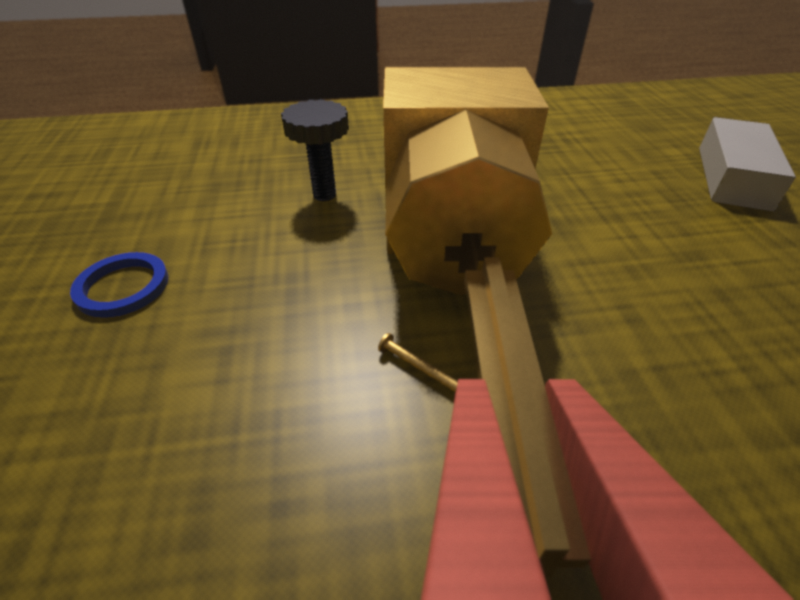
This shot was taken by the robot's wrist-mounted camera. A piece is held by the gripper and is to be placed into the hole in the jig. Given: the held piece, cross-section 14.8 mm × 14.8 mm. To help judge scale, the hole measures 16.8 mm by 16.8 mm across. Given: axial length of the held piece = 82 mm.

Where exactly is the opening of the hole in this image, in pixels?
(469, 253)

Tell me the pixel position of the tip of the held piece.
(488, 276)

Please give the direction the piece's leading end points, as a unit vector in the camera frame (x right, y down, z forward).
[0.00, -0.69, 0.72]

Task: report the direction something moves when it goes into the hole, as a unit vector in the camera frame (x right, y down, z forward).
[-0.01, -0.69, 0.72]

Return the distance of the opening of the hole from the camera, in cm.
16.1 cm

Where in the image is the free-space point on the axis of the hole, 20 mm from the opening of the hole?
(477, 294)

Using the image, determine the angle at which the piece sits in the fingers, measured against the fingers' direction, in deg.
19.2

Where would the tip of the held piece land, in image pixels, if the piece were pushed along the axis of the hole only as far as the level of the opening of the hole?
(482, 249)

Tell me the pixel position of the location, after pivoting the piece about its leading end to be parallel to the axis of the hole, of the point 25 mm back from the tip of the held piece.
(501, 336)

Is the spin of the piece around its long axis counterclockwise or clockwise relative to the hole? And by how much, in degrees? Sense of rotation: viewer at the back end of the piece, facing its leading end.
0.0 deg

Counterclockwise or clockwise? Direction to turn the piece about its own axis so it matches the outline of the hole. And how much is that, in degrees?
0.0 deg

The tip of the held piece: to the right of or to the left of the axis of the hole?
right

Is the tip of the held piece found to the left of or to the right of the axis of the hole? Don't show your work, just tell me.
right

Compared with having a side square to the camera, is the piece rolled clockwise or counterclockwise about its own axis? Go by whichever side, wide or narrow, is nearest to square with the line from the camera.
clockwise
